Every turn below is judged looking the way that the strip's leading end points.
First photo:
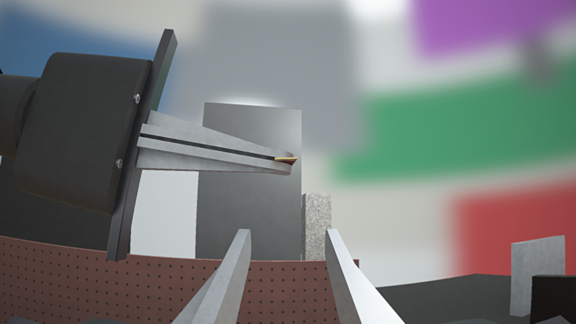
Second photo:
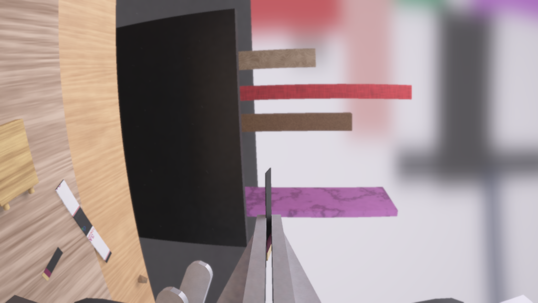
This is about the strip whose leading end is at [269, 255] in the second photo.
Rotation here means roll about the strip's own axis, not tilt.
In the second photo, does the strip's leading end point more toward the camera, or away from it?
away
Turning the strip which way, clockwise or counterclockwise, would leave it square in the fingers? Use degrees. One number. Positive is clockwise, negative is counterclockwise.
-10.9
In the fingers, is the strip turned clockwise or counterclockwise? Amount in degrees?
10.9 deg clockwise
